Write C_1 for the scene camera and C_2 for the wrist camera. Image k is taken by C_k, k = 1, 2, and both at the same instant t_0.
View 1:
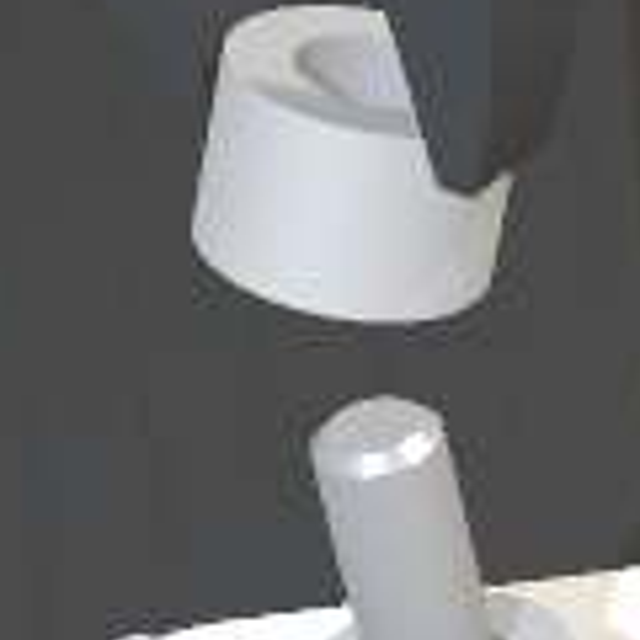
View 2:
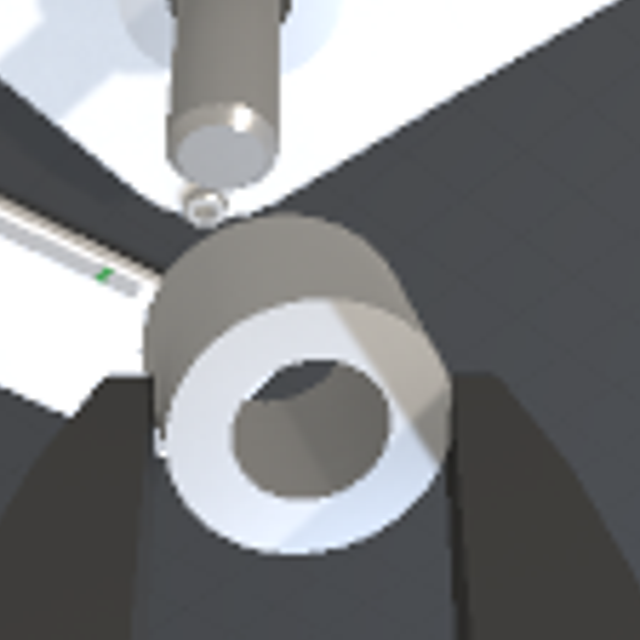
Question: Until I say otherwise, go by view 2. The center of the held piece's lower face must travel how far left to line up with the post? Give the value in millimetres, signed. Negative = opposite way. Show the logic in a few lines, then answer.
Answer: Leading end at (274, 336), post at (221, 157)
Gap along the axis ≈ 18.6 mm
Pushed straight on, it lands at (276, 182)
Its miss has a component of 55.9 px right
Scale that way ≈ 11.53 px/mm
Offset = 55.9 / 11.53 = 4.8 mm
Final answer: 4.8
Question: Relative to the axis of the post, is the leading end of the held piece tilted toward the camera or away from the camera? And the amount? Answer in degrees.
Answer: away, 19 degrees
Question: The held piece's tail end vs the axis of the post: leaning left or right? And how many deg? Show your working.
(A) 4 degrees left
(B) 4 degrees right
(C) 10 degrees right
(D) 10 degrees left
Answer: Leading end at (274, 336)
10 mm back along its center line: (298, 397)
If it were straight, that would be at (273, 431)
The difference has a component of 23.6 px right
At about 13.16 px/mm, that's 23.6 / 13.16 = 1.8 mm
Its tail end leans asin(1.8 / 10) = 10° that way, so its leading end points left
Final answer: C
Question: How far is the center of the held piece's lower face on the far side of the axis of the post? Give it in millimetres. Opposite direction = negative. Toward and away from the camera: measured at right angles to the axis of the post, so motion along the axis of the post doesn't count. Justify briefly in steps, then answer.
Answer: View 2: leading end at (274, 336), post at (221, 157)
View 1: leading end at (341, 255), post at (373, 426)
Let g be the gap along the axis, d the offset away from view 2's camera, and s the offset to the right in view 2
s ≈ 4.8 mm
In view 2 it looks 14.1 mm out along the axis: 0.66 g + 0.76 d - 0.02 s = 14.1
In view 1 it looks 12.7 mm out along the axis: 0.84 g - 0.33 d - 0.43 s = 12.7
Solving: g = 18.6 mm, d = 2.5 mm
Final answer: 2.5
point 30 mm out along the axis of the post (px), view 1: (288, 89)
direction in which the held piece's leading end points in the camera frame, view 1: [-0.27, 0.87, 0.42]
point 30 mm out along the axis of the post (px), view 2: (209, 420)
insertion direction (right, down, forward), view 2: [0.00, -0.77, 0.63]
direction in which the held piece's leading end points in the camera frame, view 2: [-0.19, -0.52, 0.83]
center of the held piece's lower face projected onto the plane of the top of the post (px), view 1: (393, 461)
